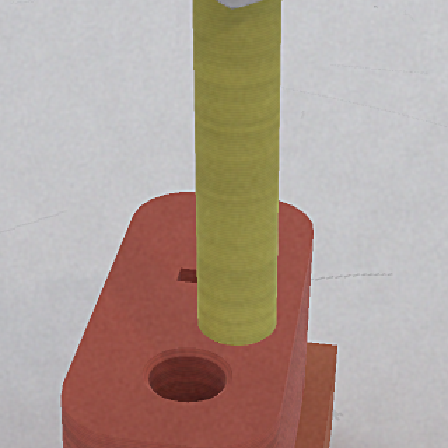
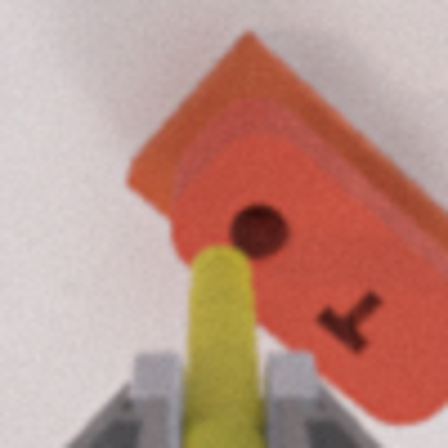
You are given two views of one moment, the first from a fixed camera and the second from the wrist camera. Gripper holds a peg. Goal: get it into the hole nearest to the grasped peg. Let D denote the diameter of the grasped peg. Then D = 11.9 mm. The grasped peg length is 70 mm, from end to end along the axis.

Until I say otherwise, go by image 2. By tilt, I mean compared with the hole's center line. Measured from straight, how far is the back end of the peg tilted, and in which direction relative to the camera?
2°, toward the camera
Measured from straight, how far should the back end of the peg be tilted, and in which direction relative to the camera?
2°, away from the camera
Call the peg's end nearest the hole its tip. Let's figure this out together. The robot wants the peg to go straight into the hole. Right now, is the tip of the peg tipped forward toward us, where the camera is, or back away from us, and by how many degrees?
Back away from us, 2 degrees.
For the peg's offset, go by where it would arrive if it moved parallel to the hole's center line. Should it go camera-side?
Yes.
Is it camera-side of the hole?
No.
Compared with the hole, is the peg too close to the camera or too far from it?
Too far
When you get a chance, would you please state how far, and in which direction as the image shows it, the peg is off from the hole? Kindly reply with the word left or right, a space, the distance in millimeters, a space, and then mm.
left 8.3 mm
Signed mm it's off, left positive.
8.3 mm
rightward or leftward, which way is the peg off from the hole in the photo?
leftward
